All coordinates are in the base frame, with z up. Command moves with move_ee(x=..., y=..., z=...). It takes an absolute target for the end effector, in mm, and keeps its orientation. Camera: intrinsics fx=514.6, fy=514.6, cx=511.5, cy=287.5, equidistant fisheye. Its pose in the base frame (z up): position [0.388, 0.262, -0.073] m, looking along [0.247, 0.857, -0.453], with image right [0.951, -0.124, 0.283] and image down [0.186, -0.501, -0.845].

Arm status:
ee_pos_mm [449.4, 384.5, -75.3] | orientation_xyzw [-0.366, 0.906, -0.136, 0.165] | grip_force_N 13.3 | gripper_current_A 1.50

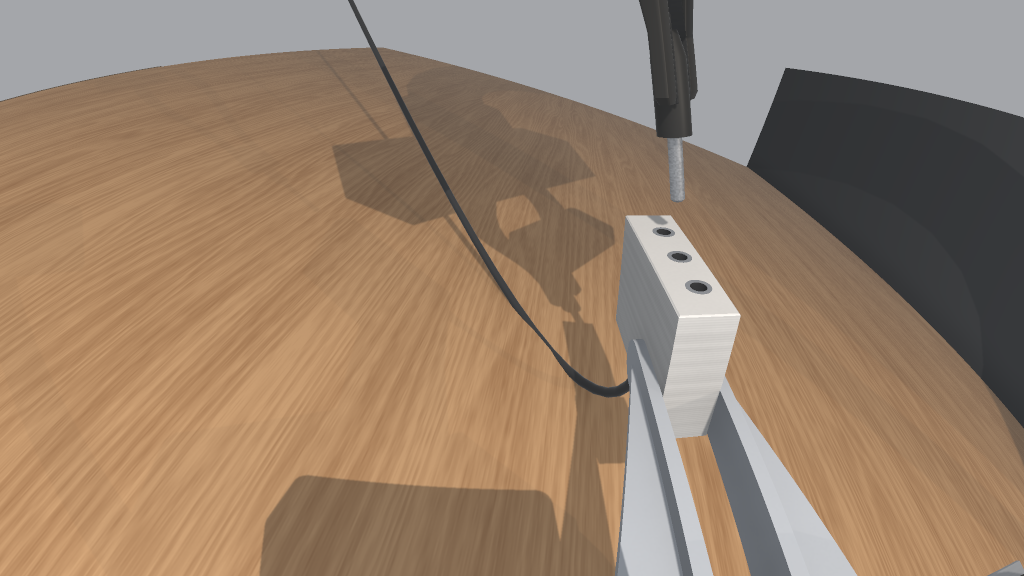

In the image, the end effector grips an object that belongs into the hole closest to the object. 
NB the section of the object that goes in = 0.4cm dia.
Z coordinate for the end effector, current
-75.3 mm
